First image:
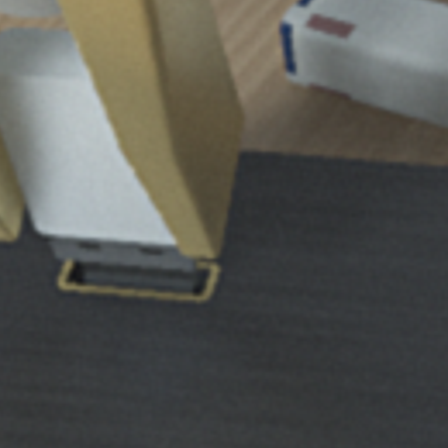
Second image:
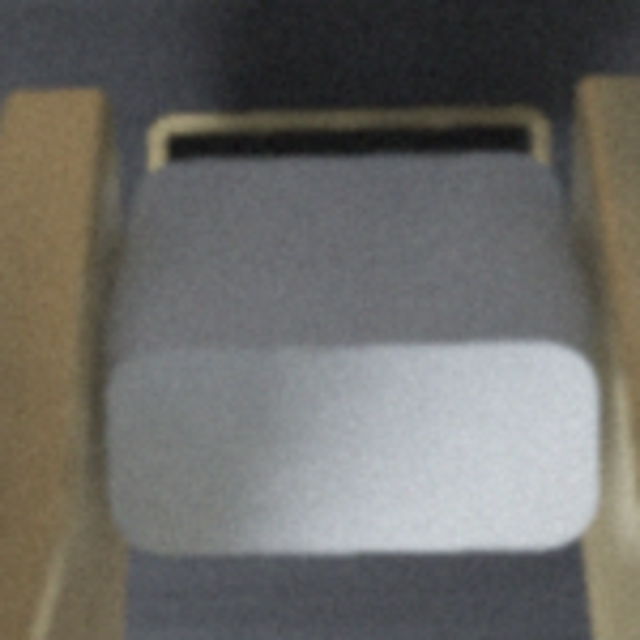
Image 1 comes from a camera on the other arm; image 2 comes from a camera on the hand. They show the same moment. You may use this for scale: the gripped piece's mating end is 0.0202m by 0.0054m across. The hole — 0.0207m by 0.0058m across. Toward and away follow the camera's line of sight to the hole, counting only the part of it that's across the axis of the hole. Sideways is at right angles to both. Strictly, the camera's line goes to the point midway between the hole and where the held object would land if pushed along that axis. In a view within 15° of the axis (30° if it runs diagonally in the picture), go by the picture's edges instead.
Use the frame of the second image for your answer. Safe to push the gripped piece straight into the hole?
Yes. It's lined up and straight, so slide it straight in.
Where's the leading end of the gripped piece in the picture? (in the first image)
[131, 252]
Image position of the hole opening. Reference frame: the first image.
[138, 276]
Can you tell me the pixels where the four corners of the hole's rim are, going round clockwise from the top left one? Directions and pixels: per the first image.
[75, 256], [213, 268], [203, 296], [63, 284]
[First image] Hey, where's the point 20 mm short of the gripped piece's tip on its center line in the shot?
[98, 142]
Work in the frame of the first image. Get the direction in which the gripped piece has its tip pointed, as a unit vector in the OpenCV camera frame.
[-0.01, 0.61, 0.79]
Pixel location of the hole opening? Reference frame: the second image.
[349, 176]
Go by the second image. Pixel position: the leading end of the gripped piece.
[347, 202]
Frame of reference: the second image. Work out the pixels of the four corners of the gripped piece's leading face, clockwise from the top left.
[161, 160], [532, 151], [533, 245], [164, 253]
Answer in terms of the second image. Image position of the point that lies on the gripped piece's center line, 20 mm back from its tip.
[349, 335]
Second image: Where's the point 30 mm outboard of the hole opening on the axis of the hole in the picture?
[355, 378]
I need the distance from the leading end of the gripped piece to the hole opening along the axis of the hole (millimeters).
4.7
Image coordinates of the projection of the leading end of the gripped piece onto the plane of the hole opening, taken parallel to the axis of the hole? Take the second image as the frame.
[346, 176]
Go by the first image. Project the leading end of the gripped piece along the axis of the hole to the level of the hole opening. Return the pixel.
[137, 276]
